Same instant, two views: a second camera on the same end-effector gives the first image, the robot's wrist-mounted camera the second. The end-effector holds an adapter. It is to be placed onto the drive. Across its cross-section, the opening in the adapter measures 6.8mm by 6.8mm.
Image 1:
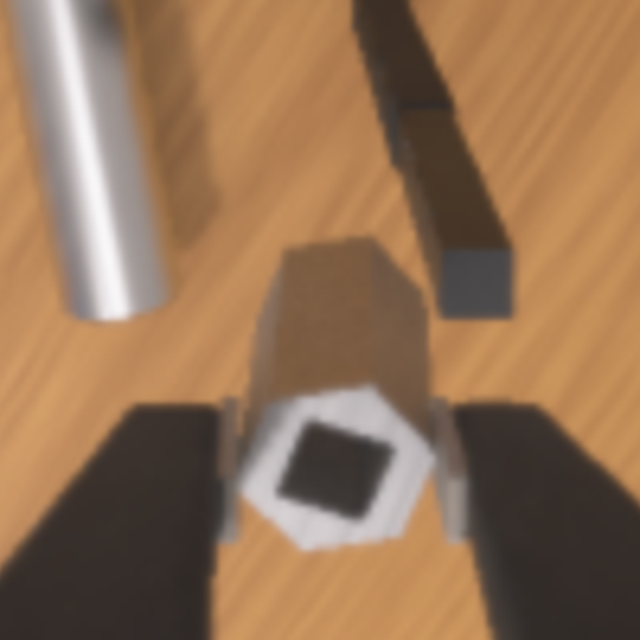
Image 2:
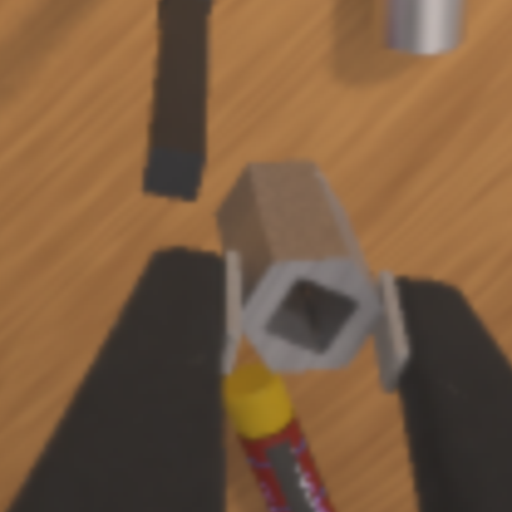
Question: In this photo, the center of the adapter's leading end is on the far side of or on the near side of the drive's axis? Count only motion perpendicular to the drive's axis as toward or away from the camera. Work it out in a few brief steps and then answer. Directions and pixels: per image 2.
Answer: Image 2: leading end at (279, 209), drive at (173, 174)
Image 1: leading end at (340, 306), drive at (477, 285)
Let g be the gap along the axis, d the offset away from image 2's camera, and s the offset to the right in image 2
s ≈ 11.5 mm
In image 2 it looks 3.4 mm out along the axis: 0.48 g + 0.88 d - 0.07 s = 3.4
In image 1 it looks -2.1 mm out along the axis: 0.35 g - 0.93 d - 0.15 s = -2.1
Solving: g = 4.7 mm, d = 2.2 mm
So: far side
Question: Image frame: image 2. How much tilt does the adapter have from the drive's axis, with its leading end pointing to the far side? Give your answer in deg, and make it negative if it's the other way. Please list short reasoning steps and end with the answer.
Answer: If it were straight, the adapter would be seen about 30° from end-on
It's seen about 25° from end-on
Its tail end leans 30 - 25 = 5° to the near side, so its leading end points to the far side
So: 5
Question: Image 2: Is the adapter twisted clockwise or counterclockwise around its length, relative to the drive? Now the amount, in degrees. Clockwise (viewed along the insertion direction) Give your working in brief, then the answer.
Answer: Across its leading end, its midline runs from (230, 187) to (326, 231)
Matched to the drive, that would run from (224, 203) to (333, 216)
So it's rolled about 19° clockwise
So: clockwise, 19°
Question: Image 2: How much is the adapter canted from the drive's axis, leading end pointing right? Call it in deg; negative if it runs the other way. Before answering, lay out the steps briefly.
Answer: Leading end at (279, 209)
20 mm back along its center line: (303, 290)
If it were straight, that would be at (287, 308)
The difference has a component of 16.2 px right
At about 10.53 px/mm, that's 16.2 / 10.53 = 1.5 mm
Its tail end leans asin(1.5 / 20) = 4° that way, so its leading end points left
So: -4
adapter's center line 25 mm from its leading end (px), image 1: (335, 467)
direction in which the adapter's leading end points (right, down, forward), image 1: [0.06, -0.38, 0.92]
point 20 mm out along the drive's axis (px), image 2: (167, 266)
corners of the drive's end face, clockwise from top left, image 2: (150, 145), (207, 155), (196, 202), (140, 193)
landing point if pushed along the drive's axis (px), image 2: (277, 189)
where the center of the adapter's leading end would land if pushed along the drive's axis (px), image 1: (338, 287)
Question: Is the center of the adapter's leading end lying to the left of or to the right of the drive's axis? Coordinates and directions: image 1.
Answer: left
